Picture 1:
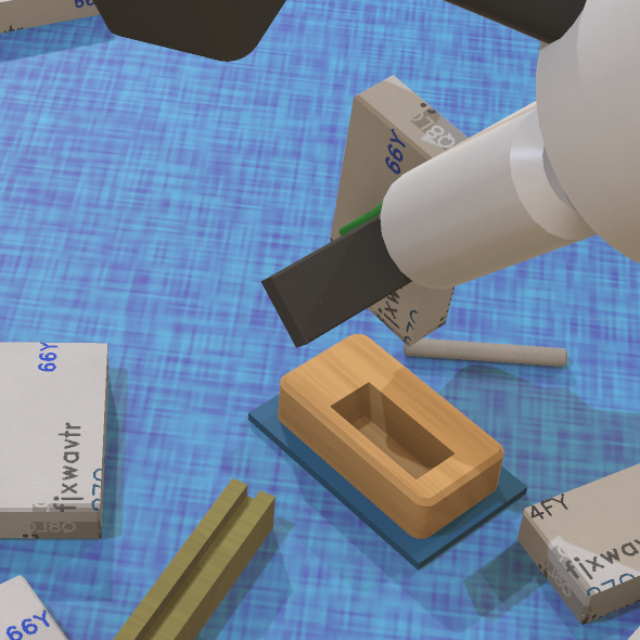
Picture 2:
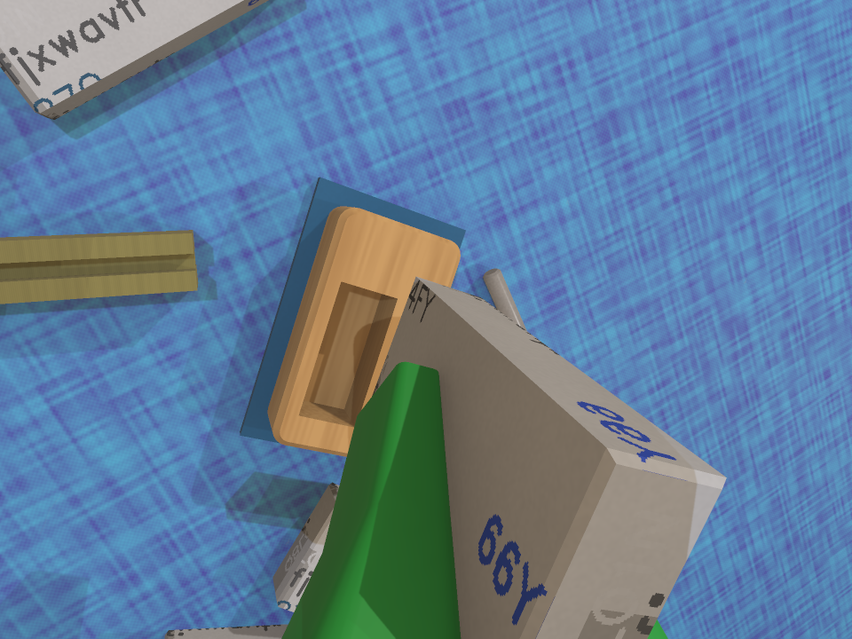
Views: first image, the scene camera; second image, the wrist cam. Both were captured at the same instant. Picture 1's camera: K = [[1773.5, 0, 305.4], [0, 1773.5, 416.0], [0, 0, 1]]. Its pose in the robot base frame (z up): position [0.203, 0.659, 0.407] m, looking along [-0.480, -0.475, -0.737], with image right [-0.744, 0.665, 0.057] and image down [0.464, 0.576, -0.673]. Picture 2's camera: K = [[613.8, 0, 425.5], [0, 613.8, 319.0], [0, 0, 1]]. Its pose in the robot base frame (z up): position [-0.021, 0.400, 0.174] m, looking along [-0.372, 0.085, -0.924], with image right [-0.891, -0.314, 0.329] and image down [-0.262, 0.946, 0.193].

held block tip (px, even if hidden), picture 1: (384, 298)
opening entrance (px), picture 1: (391, 429)
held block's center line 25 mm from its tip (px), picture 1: (396, 238)
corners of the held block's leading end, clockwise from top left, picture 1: (329, 271), (360, 252), (440, 325), (409, 345)
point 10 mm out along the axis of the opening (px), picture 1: (395, 406)
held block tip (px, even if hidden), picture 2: (416, 369)
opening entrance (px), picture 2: (348, 356)
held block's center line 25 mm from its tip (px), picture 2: (455, 426)
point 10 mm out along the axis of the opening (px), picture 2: (357, 366)
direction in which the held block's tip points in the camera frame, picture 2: [-0.26, -0.28, 0.92]
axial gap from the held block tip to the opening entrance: 46.2 mm
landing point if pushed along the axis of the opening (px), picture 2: (361, 322)
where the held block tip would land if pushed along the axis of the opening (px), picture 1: (370, 410)
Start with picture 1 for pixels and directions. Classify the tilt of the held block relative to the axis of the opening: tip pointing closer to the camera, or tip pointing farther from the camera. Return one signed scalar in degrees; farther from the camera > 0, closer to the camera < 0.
6
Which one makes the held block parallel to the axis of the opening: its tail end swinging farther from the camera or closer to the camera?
farther
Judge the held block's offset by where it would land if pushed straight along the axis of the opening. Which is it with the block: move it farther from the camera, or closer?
Move it closer to the camera, 6.7 mm.
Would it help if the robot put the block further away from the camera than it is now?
No
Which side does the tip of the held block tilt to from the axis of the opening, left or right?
left
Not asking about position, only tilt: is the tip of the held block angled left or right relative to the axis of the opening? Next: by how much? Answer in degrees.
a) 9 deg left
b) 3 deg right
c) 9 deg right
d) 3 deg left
d
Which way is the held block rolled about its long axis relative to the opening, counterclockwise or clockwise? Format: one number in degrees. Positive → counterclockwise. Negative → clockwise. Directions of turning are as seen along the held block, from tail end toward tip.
0
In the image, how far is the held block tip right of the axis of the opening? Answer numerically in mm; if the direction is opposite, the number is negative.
-7.0
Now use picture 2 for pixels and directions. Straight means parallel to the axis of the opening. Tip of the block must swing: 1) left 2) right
1
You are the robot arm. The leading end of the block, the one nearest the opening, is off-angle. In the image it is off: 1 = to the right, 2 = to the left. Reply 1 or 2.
1
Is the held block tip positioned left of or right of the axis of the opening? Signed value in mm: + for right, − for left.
3.6
